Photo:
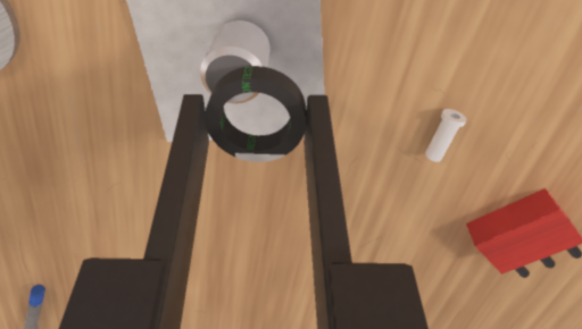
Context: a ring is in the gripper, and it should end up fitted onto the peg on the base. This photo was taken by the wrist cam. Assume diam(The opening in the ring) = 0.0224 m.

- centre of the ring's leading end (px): (257, 108)
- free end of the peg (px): (231, 79)
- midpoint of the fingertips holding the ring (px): (255, 118)
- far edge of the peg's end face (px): (227, 101)
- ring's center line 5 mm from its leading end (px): (255, 116)
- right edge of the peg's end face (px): (257, 85)
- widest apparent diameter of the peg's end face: 54 px
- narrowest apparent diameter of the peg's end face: 46 px
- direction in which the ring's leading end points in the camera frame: [0.09, -0.52, 0.85]
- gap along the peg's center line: 1.2 mm
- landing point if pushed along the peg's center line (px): (257, 106)
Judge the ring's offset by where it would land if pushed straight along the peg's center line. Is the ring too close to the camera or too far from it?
Too far
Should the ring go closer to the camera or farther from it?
Closer
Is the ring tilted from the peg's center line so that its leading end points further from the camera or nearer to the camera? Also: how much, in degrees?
0°
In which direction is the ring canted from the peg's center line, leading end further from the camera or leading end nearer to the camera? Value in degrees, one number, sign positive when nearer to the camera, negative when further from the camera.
0
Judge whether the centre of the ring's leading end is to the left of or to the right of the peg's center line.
right
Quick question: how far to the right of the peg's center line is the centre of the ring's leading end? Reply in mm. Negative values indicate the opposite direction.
10.3
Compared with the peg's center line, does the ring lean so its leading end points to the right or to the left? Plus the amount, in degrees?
0°
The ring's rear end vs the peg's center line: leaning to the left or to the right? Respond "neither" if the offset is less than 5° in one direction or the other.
neither
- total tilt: 0°
